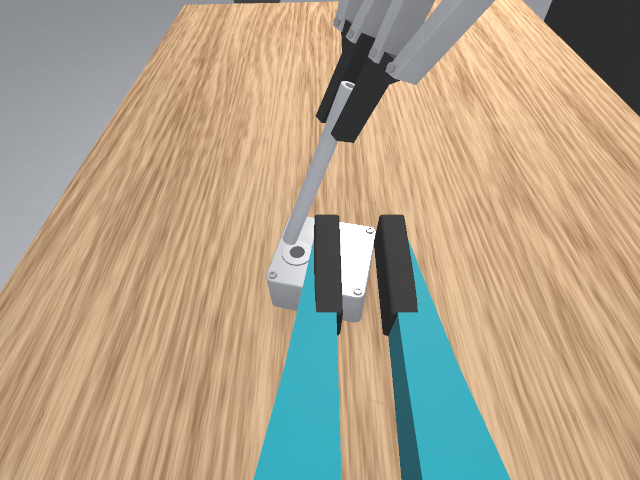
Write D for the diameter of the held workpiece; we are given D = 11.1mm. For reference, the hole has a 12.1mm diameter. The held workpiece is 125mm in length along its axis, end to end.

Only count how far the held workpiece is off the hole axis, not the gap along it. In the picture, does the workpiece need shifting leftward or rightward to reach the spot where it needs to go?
It needs shifting rightward.
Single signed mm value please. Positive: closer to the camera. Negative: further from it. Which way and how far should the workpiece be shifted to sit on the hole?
3
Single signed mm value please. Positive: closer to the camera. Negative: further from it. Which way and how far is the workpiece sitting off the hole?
-3
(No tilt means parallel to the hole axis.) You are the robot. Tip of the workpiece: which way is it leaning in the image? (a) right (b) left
b
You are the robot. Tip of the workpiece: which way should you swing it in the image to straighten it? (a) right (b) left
a
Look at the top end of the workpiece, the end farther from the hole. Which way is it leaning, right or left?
Right
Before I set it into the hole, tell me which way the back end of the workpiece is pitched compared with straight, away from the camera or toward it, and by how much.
Away from the camera by 3°
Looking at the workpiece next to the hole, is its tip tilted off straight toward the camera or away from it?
Its tip is tilted off toward the camera.
